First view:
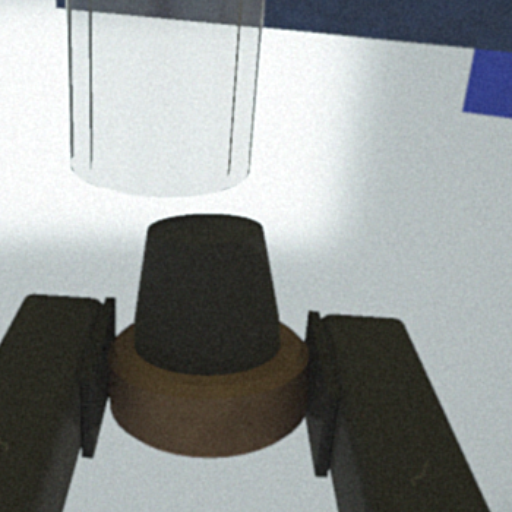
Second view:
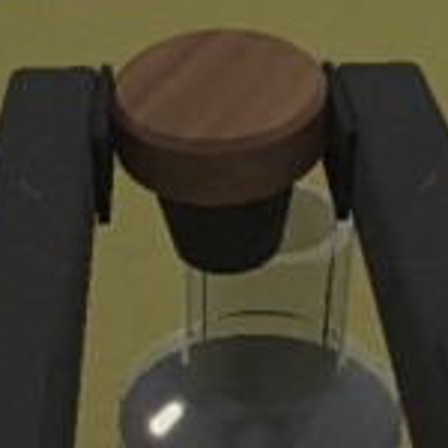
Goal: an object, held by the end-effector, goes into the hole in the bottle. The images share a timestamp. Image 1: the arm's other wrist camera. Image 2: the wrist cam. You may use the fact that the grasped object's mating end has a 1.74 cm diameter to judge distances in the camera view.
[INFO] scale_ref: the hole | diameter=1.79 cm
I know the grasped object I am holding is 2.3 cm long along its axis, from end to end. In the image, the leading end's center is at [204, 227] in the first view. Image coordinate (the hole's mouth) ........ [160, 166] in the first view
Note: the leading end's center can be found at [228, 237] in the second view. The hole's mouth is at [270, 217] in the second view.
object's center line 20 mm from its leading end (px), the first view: [207, 383]
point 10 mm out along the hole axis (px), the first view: [158, 237]
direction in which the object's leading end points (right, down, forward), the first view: [-0.03, -0.97, -0.26]
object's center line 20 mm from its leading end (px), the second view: [218, 102]
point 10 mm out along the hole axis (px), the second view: [272, 151]
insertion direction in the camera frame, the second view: [0.02, 0.87, 0.49]
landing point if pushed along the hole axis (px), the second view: [227, 261]
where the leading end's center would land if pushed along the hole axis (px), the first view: [206, 197]
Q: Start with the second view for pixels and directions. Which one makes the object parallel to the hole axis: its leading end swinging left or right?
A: left
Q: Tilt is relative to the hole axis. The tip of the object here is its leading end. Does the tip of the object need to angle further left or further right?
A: Further left
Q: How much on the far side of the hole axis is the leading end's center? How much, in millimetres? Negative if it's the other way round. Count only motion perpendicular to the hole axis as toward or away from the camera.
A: -10.7
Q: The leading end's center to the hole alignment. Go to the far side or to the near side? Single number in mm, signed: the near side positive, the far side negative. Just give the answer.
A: -10.7
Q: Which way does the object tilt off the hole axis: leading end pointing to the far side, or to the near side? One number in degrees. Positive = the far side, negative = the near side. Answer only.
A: 7.9
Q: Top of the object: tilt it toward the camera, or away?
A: Away
